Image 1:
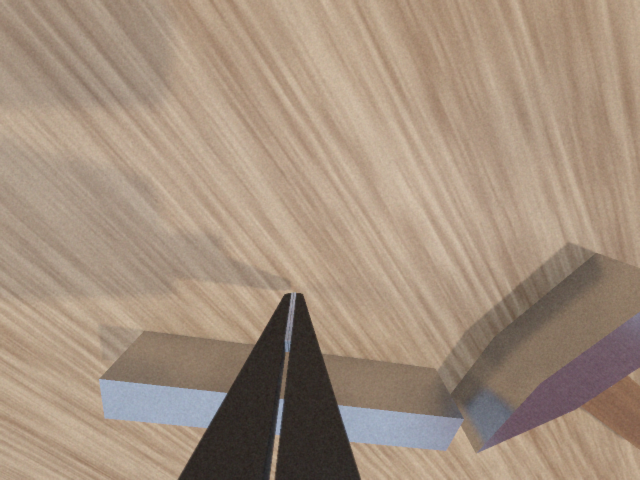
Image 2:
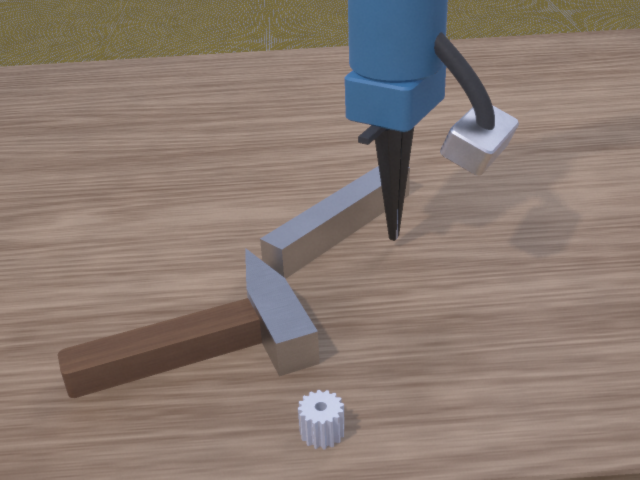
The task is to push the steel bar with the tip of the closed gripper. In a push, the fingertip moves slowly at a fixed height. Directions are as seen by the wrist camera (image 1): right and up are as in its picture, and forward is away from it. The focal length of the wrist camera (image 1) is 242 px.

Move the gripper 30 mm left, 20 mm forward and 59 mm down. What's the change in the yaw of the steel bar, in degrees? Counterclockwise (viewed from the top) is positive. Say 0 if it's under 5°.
18
